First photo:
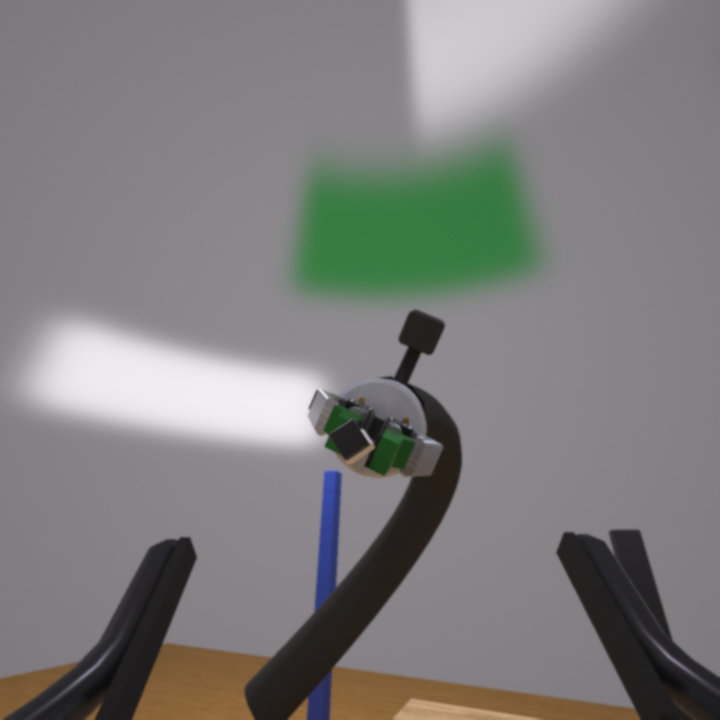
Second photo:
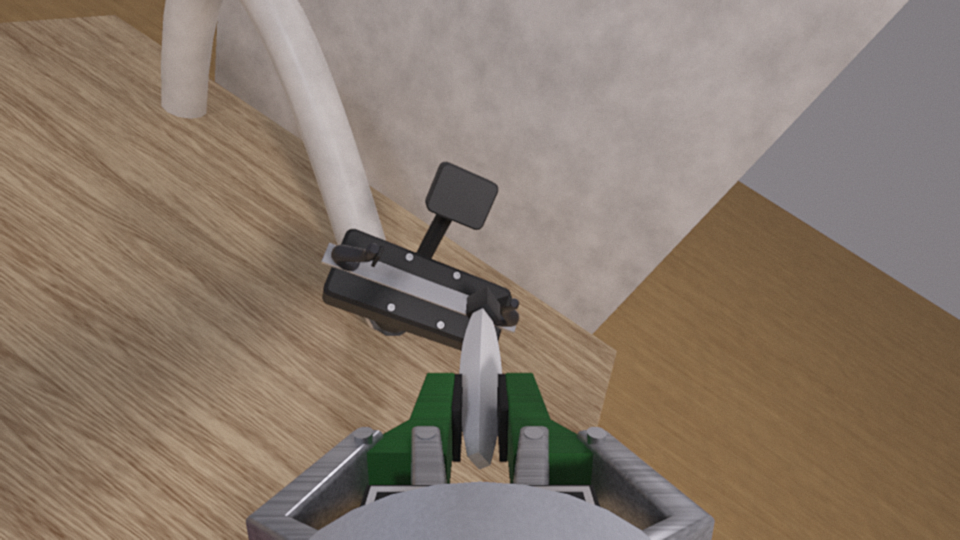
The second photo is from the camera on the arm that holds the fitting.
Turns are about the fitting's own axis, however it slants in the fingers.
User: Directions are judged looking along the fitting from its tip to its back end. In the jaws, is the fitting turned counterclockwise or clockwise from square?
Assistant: clockwise
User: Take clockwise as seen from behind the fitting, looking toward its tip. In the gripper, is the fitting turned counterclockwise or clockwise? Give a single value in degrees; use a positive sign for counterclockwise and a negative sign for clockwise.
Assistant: 32
